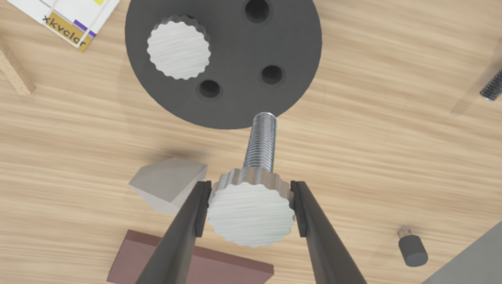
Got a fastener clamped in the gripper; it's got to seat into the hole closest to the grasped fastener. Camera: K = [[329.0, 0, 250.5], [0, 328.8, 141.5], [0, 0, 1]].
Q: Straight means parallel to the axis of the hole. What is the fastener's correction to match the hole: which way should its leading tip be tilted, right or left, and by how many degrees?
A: Left, 7 degrees

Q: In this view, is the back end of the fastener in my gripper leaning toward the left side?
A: Yes

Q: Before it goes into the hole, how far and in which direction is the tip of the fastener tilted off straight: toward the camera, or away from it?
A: 10° away from the camera

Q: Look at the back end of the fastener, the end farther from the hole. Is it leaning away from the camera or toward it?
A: Toward it

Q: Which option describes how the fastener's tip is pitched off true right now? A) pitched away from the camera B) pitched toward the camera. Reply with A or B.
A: A

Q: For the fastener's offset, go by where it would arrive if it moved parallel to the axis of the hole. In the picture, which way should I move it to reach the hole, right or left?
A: right

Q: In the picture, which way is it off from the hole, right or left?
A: left
